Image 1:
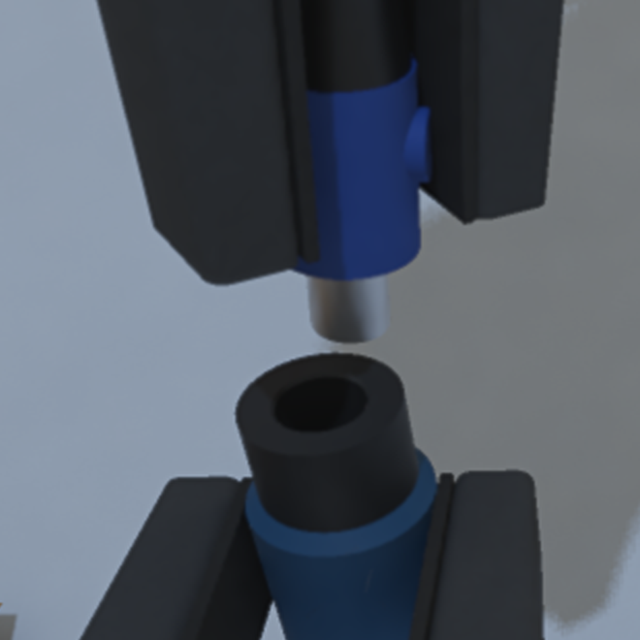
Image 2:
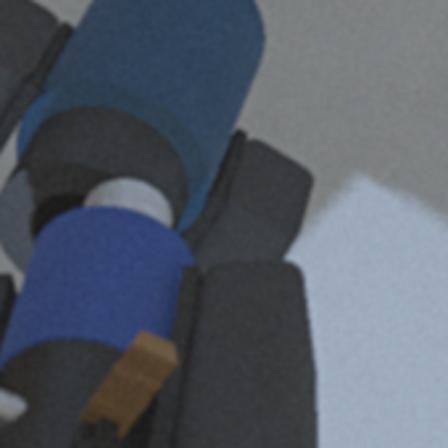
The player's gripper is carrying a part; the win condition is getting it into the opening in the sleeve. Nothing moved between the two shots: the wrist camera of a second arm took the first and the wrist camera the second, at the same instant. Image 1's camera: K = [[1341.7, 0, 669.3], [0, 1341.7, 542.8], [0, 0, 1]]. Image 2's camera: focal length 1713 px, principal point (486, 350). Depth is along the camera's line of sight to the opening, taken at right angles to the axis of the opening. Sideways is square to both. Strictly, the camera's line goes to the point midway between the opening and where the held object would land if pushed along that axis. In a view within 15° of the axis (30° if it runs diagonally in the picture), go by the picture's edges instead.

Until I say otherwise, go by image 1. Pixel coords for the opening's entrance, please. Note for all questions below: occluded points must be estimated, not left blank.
(320, 401)
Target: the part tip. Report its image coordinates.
(350, 323)
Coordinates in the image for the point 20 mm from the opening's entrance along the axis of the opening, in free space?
(273, 208)
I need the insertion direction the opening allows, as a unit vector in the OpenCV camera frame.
[0.01, 0.72, 0.69]
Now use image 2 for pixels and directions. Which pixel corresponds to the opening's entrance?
(78, 234)
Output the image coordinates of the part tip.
(129, 213)
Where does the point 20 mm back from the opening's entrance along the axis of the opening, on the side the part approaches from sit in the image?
(8, 378)
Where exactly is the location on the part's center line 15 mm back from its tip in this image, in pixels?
(102, 323)
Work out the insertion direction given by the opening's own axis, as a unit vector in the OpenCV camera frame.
[0.10, -0.63, 0.77]
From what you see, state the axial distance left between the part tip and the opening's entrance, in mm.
3.3
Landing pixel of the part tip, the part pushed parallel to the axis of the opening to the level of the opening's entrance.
(139, 192)
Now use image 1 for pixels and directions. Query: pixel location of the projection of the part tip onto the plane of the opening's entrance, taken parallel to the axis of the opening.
(356, 352)
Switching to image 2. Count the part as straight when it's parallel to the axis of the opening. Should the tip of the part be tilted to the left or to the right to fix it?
The tip should be tilted to the right.
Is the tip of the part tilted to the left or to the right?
The tip is tilted to the left.
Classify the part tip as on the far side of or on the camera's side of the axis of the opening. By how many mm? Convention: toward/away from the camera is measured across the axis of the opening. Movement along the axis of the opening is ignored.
7.3 mm to the camera's side
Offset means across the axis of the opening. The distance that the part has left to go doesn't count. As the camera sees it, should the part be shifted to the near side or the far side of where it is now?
the far side
